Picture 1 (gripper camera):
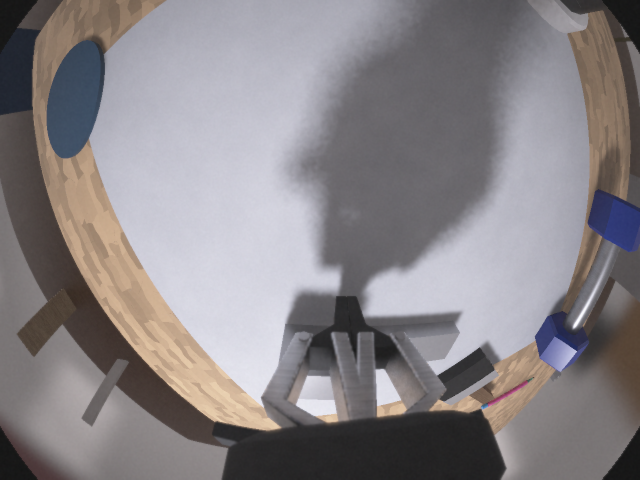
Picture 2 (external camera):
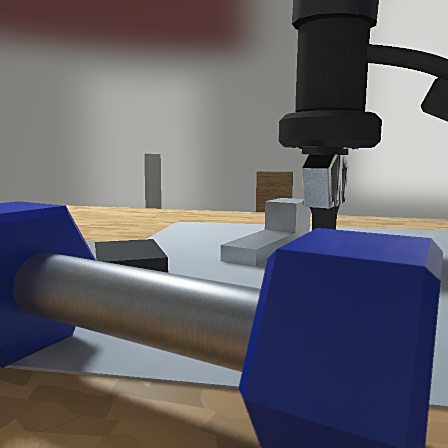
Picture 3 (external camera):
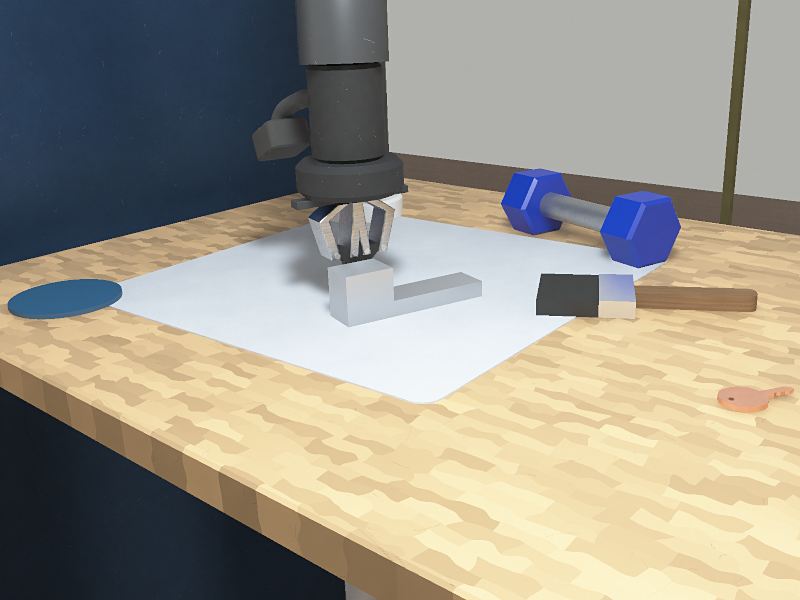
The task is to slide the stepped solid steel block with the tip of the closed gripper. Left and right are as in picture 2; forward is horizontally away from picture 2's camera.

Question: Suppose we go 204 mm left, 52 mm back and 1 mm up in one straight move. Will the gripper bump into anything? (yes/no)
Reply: yes
